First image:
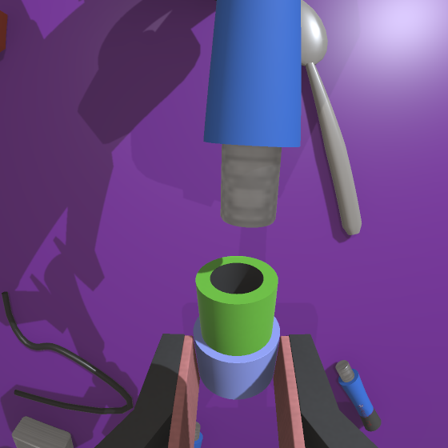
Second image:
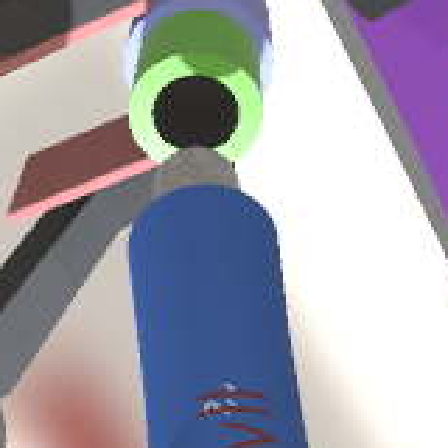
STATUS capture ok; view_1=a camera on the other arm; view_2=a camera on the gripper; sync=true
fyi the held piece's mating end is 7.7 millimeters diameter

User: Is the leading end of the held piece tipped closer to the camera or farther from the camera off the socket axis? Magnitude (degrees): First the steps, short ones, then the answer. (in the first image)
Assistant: Leading end at (248, 218)
20 mm back along its center line: (255, 72)
If it were straight, that would be at (251, 71)
The difference has a component of 1.1 px farther from the camera
At about 0.73 px/mm, that's 1.1 / 0.73 = 1.5 mm
Its back end leans asin(1.5 / 20) = 4° that way, so its leading end points closer to the camera
Final answer: closer, 4 degrees

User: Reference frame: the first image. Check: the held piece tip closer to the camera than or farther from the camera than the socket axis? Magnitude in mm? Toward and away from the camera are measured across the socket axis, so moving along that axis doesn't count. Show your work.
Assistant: The first image: leading end at (248, 218), socket at (236, 277)
The second image: leading end at (195, 182), socket at (195, 114)
Let g be the gap along the axis, d the offset away from the first image's camera, and s the offset to the right in the first image
s ≈ 1.5 mm
In the first image it looks 8.3 mm out along the axis: 0.81 g + 0.58 d - 0.01 s = 8.3
In the second image it looks 0.3 mm across the axis (right is positive): 0.89 d + 0.45 s = 0.3
Solving: g = 10.6 mm, d = -0.4 mm
Final answer: closer, 0.4 mm
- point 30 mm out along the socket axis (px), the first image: (238, 75)
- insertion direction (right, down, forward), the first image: [-0.01, 0.79, 0.61]
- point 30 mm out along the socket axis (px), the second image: (186, 300)
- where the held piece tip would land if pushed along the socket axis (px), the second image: (198, 128)
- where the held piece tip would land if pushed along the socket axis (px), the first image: (246, 278)
